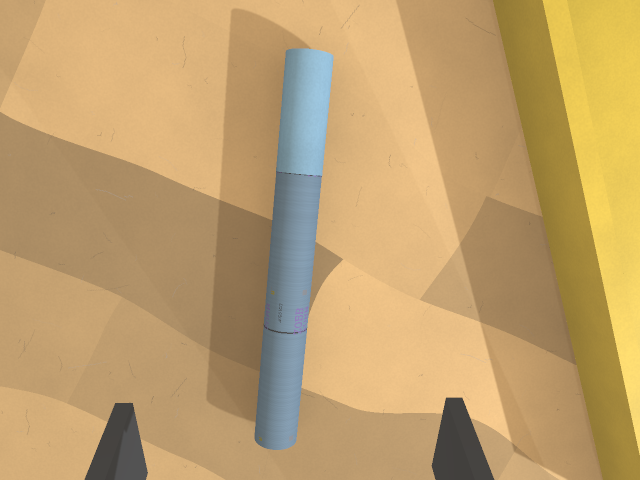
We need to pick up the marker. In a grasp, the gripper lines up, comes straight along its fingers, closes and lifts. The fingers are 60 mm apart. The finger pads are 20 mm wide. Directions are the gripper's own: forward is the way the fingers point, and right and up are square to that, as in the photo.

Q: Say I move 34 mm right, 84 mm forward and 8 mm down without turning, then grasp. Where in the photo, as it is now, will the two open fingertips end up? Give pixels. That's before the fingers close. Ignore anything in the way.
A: (303, 255) and (467, 255)

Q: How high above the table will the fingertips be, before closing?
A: 8 mm

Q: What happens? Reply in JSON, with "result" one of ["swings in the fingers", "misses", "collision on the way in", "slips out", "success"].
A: {"result": "collision on the way in"}
